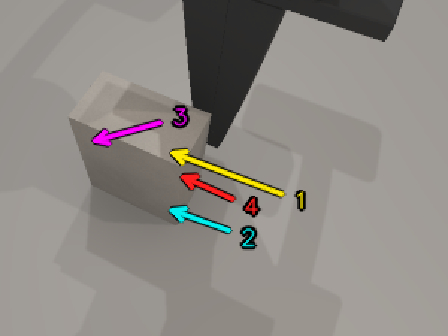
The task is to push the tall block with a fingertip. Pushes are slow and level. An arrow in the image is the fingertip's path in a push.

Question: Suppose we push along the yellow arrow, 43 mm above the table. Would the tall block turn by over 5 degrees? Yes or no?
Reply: No
